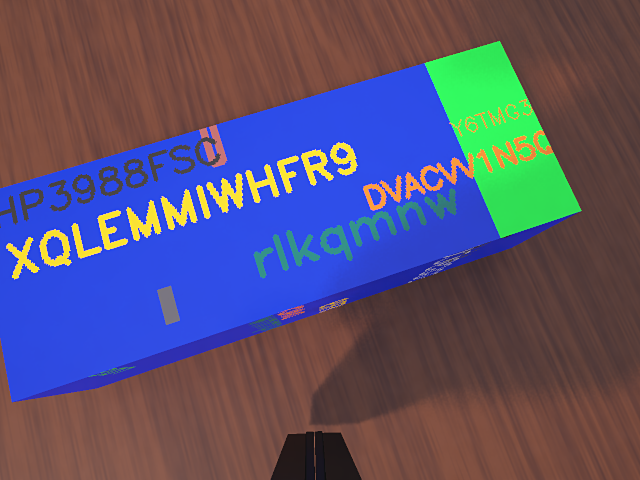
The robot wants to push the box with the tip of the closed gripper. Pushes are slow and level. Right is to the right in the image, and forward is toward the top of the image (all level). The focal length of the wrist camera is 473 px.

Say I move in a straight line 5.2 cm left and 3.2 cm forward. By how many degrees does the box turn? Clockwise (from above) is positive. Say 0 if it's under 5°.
14

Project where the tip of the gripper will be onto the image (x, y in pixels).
[121, 315]

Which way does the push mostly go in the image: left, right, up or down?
left

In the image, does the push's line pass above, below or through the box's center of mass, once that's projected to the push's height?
Below it
